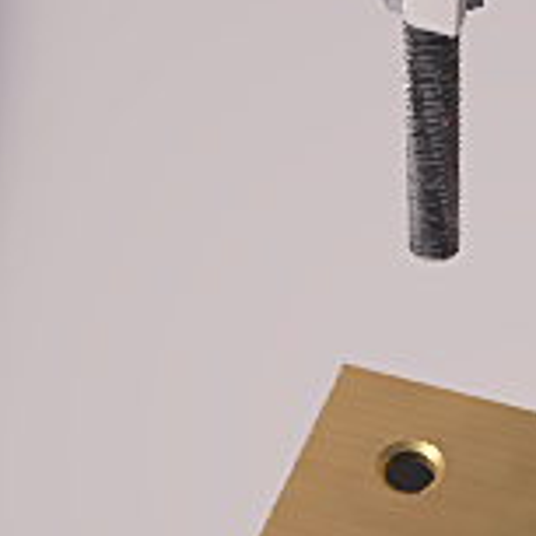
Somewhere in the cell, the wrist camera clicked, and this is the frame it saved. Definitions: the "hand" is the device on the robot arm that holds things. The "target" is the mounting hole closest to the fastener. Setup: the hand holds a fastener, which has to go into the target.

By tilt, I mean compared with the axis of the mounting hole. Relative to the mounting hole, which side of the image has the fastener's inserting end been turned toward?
Right

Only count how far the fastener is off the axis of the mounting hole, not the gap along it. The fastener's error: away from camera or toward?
Away from the camera.

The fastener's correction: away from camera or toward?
Toward the camera.

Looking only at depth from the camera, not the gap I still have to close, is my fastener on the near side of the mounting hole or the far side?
It's on the far side.

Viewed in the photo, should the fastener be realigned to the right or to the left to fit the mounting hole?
Left

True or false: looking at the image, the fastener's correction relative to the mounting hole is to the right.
False

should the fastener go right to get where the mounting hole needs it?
no

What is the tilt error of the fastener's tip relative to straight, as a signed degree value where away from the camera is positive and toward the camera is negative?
-12°

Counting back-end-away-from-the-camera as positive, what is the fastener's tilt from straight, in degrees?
12 degrees

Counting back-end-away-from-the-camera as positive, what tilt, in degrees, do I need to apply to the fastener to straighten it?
-12 degrees
